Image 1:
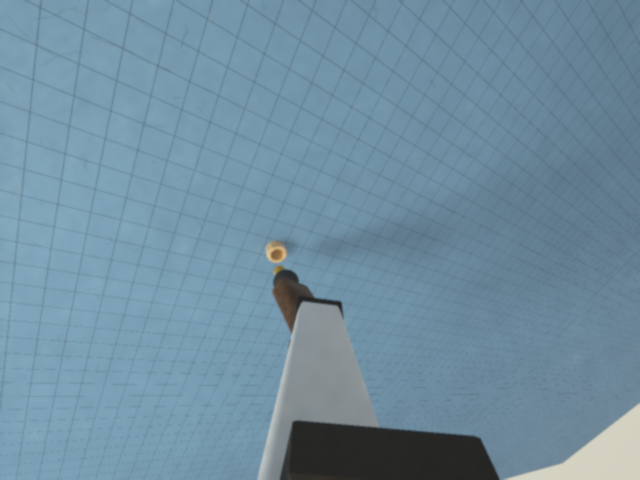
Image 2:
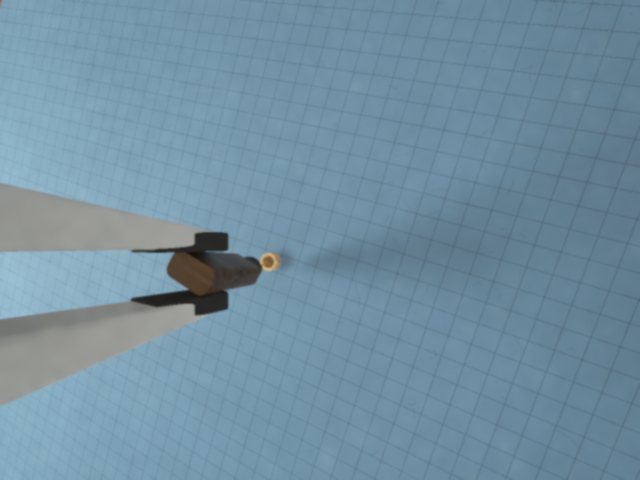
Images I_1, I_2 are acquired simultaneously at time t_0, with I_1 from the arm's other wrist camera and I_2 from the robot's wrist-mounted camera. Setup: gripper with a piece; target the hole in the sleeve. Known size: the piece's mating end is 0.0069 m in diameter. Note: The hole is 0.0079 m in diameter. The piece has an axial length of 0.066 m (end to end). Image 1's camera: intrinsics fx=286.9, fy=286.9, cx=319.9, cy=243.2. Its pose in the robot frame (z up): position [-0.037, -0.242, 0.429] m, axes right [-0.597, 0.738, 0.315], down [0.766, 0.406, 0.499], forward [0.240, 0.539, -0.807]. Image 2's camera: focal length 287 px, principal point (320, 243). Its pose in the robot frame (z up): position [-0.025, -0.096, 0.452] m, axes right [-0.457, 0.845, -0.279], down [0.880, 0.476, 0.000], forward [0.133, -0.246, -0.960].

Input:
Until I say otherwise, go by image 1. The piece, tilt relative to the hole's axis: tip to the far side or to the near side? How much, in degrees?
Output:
Far side, 1°

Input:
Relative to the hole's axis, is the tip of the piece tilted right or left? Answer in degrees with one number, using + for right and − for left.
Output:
-6

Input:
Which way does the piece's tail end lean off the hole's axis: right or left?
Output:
Right

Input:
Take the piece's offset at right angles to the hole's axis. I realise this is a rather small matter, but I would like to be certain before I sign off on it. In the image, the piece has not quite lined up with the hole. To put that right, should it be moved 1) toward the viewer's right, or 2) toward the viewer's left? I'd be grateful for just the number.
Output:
1

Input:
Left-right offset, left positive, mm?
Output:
2 mm

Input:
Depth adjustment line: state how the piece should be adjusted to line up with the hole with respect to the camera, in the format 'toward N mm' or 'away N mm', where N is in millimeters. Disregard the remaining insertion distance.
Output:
toward 2 mm

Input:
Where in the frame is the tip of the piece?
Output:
(279, 270)

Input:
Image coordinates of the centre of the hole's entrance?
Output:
(277, 254)

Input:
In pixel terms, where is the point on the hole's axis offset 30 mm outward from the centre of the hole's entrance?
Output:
(288, 285)

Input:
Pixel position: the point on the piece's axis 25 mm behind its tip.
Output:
(293, 295)

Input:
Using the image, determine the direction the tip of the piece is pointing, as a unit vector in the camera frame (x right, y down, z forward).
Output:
[-0.41, -0.45, 0.80]

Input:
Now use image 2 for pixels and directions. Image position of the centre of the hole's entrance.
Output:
(268, 261)

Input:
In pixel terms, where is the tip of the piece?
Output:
(258, 268)

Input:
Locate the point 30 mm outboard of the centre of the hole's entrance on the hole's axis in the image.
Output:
(243, 265)

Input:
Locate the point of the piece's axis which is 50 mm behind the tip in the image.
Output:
(212, 271)

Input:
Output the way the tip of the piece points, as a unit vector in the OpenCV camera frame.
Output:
[0.19, 0.06, 0.98]

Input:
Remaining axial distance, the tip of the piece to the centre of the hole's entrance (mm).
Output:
12 mm

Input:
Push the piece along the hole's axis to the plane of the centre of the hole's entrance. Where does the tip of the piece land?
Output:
(266, 266)

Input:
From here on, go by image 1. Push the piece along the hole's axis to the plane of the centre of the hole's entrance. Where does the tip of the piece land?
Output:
(275, 259)

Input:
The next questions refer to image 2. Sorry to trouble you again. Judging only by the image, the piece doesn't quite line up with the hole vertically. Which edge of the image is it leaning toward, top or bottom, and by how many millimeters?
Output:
Bottom, 3 mm
